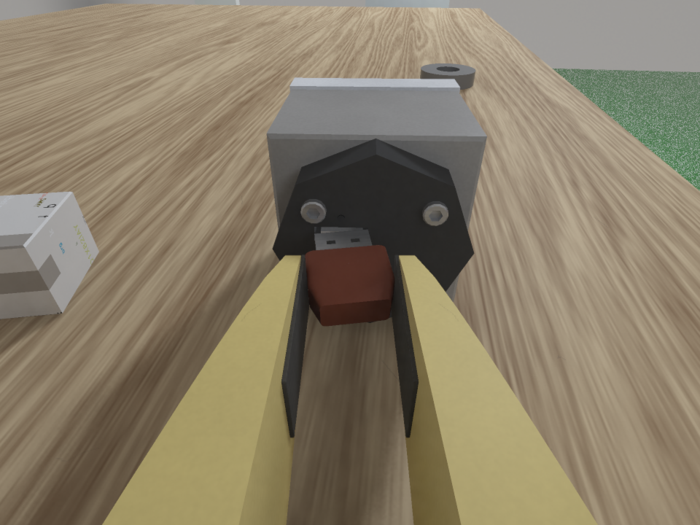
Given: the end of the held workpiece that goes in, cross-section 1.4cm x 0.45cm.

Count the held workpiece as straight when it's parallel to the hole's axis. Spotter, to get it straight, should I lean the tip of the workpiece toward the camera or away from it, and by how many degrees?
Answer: Away from the camera, 5°
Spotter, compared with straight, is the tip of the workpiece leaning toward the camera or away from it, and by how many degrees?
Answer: Toward the camera, 5°
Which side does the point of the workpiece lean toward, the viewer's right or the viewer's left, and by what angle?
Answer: The viewer's left, 10°
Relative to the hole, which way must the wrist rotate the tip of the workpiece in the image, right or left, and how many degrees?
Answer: Right, 10 degrees
